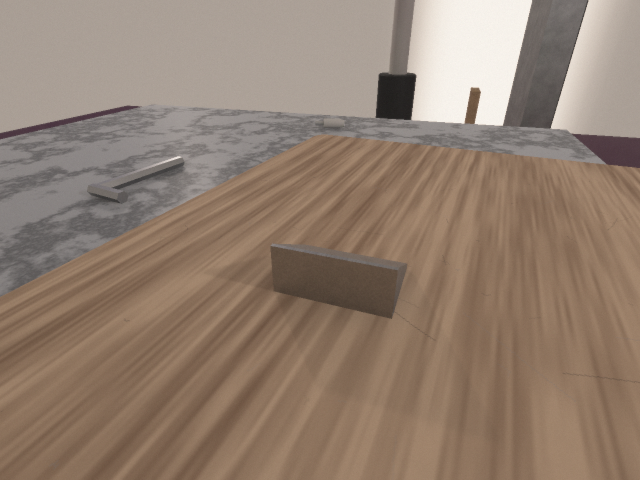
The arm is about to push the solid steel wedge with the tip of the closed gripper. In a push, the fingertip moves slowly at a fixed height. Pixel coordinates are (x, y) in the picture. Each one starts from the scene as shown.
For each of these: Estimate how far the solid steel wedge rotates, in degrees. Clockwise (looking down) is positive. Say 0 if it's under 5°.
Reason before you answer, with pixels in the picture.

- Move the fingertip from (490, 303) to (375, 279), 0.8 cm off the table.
Center of mass: (340, 270)
The line of the push goes through the center of mass.
That leaves almost no lever to turn it.
Answer: 0

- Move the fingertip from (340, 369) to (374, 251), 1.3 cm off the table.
Center of mass: (340, 270)
Looking along the push, its line passes 1.4 cm right of the center of mass.
Pushing on the right turns it counterclockwise.
Answer: -58

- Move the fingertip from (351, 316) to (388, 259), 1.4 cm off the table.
Center of mass: (340, 270)
Looking along the push, its line passes 1.9 cm right of the center of mass.
Pushing on the right turns it counterclockwise.
Answer: -48
